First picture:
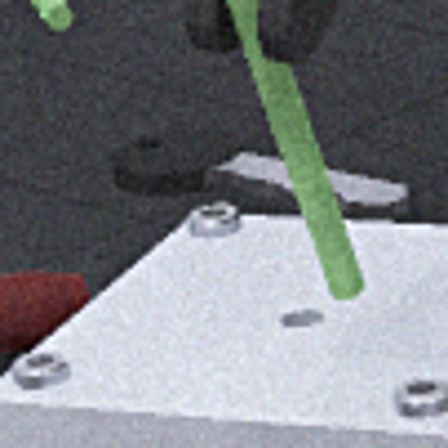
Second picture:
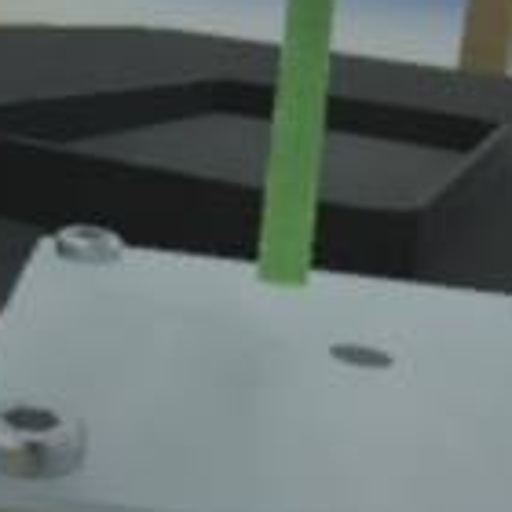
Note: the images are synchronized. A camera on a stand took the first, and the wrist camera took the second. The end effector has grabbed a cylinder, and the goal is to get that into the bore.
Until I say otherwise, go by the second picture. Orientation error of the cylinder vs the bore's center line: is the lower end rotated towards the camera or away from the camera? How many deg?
21 degrees towards

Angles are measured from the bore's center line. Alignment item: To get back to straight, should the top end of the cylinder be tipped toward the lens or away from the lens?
The top end should be tipped 21° toward the lens.

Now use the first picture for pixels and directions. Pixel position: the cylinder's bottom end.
(347, 288)

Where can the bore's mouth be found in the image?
(302, 318)

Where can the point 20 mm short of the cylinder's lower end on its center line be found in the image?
(301, 154)

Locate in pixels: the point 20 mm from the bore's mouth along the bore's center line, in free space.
(282, 153)

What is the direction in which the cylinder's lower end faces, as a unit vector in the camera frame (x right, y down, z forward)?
[0.27, 0.79, 0.56]

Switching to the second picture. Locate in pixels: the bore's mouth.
(361, 356)

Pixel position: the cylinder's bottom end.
(281, 283)

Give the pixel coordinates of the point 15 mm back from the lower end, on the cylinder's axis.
(300, 106)

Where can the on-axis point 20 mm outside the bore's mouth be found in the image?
(395, 110)

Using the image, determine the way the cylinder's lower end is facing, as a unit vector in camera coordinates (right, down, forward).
[-0.14, 0.95, -0.29]

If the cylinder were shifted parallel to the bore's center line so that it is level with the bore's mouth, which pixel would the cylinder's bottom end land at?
(274, 339)

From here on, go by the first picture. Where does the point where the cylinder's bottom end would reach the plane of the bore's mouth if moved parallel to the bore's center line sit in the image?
(352, 327)

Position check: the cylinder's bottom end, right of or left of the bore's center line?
Right

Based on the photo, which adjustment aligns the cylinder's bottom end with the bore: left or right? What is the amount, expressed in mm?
5.6 mm left
